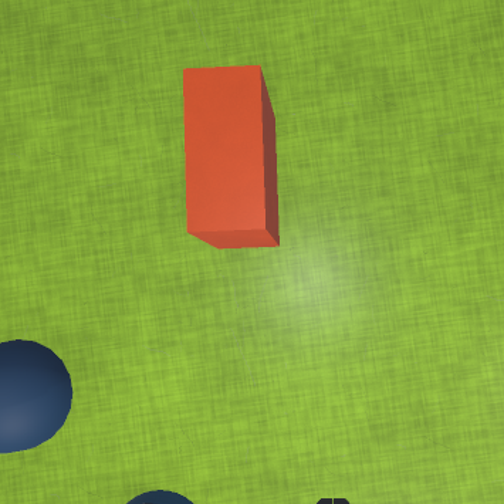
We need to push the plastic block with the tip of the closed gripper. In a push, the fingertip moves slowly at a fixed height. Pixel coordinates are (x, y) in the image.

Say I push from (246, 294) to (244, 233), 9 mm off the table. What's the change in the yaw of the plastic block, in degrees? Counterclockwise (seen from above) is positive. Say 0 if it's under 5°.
0
